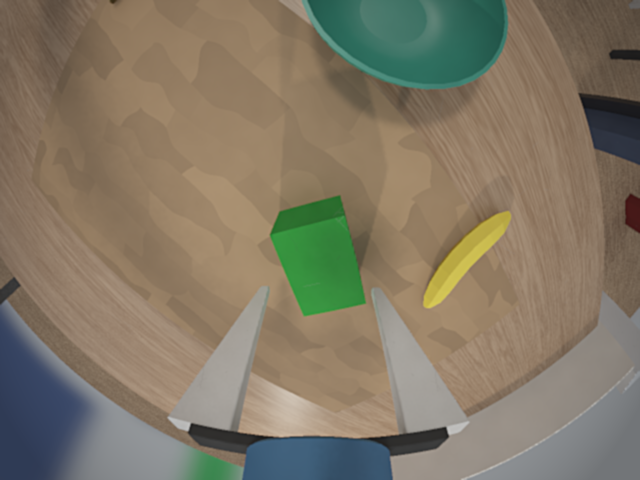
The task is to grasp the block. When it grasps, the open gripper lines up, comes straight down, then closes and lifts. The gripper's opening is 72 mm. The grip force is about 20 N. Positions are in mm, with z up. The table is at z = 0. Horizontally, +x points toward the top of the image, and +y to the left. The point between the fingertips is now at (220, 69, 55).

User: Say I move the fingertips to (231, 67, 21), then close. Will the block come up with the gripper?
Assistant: Yes.

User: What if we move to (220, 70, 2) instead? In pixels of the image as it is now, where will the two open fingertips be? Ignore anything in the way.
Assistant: (278, 251) and (360, 253)

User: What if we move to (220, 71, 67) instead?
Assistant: (263, 299) and (371, 301)
